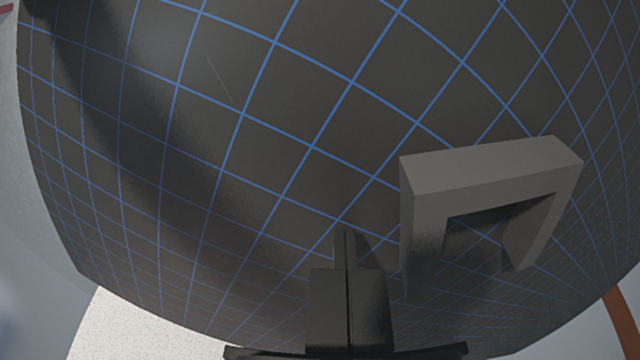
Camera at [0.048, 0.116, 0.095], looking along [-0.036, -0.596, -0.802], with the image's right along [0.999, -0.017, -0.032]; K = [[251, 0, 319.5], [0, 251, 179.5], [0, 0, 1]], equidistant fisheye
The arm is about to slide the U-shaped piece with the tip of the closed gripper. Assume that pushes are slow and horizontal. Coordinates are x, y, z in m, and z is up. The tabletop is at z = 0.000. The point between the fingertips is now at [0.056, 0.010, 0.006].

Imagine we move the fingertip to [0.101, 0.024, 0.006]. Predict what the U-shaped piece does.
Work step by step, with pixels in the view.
The push goes from [343, 238] to [428, 218].
In the view, it goes mostly right.
The center of mass is at [489, 211]. Projected to the push's height, it's at [484, 202].
The push's line passes through the center of mass.
Pushing right, through the center of mass, slides it with almost no turn.
Answer: It slides along with almost no turn.
